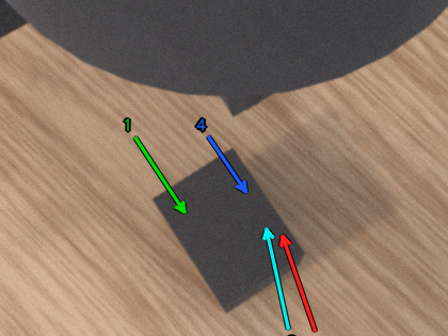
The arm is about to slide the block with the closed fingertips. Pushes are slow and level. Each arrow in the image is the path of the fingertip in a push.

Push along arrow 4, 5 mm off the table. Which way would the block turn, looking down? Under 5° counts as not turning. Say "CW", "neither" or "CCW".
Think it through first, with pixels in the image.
The push goes from [208, 137] to [245, 191].
In the image, it goes mostly down.
The center of mass is at [229, 234]. Projected to the push's height, it's at [230, 239].
The push's line passes right of the center of mass.
Pushing down, right of the center of mass, turns it clockwise.
Answer: CW
